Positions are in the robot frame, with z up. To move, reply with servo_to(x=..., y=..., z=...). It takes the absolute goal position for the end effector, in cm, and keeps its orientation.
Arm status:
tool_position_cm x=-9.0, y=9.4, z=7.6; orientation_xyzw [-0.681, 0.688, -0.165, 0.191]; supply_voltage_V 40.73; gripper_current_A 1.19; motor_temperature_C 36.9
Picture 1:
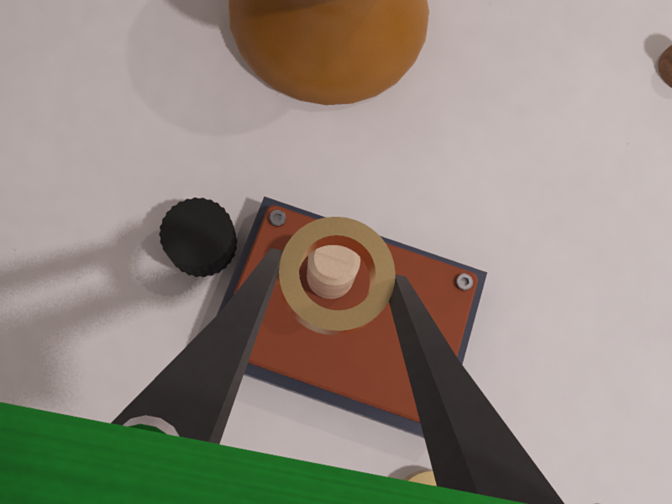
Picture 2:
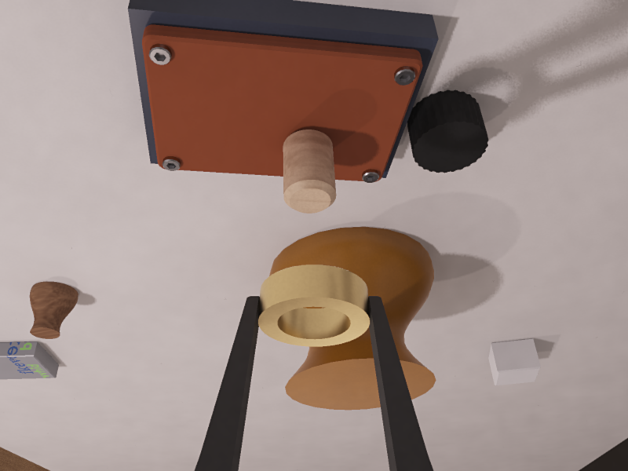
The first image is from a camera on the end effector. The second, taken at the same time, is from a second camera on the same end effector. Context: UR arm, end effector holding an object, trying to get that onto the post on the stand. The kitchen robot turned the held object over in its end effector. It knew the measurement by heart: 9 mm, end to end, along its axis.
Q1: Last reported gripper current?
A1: 1.19 A
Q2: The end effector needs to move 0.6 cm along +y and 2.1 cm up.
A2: servo_to(x=-9.0, y=10.0, z=9.7)
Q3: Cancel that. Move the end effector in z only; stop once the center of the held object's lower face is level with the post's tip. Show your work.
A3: Now at x=-9.0, y=9.4, z=7.6
Move by x=0.0, y=0.0, z=-4.5
x: -9.0 + 0.0 = -9.0
y: 9.4 + 0.0 = 9.4
z: 7.6 - 4.5 = 3.1
Final answer: servo_to(x=-9.0, y=9.4, z=3.1)
